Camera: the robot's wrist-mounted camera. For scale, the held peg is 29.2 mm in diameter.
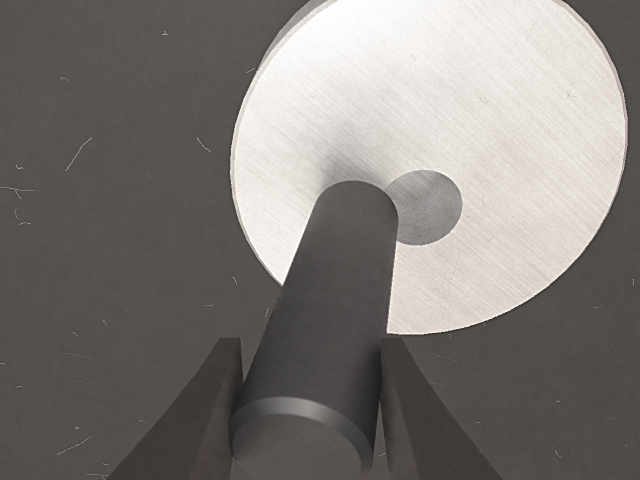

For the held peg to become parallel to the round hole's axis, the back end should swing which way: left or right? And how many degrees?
10° right

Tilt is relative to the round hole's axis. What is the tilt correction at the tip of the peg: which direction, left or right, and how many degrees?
Left, 10°
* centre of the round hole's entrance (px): [419, 209]
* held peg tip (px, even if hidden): [355, 216]
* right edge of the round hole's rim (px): [462, 199]
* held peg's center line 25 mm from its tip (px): [345, 257]
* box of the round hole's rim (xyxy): [378, 169, 462, 245]
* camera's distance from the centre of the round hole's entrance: 19.0 cm
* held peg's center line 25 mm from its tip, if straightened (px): [360, 255]
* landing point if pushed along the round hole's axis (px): [354, 210]
